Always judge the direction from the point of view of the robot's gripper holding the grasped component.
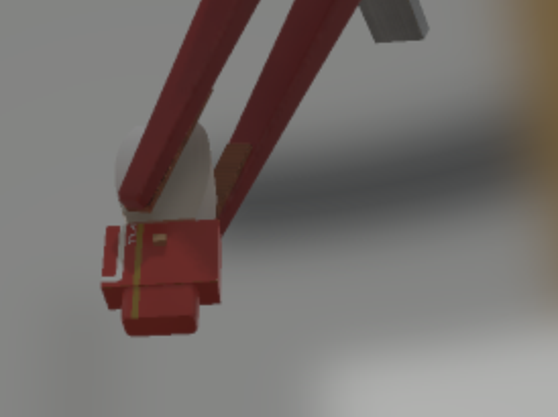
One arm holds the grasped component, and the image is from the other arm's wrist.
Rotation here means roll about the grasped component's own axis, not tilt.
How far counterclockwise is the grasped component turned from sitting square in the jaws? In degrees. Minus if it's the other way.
23
